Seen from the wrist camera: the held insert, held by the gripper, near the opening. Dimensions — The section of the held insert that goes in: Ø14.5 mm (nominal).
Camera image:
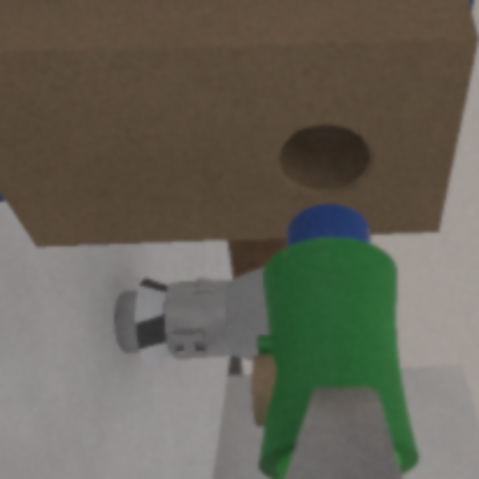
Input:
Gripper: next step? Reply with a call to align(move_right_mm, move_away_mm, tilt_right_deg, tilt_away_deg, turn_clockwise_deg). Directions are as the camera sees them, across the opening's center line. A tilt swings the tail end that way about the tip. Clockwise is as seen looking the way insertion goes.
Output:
align(0.0, -5.7, 0, 0, 0)
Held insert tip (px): (328, 229)
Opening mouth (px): (324, 162)
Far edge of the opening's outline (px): (326, 193)
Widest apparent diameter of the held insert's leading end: 78 px
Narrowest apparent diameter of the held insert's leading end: 49 px
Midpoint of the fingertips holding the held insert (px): (344, 428)
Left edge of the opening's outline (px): (279, 164)
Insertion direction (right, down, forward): [-0.05, -0.85, 0.53]
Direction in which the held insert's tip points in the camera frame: [-0.05, -0.85, 0.53]
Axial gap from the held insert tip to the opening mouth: 10.7 mm
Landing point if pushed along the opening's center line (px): (326, 184)
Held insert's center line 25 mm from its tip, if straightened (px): (334, 354)
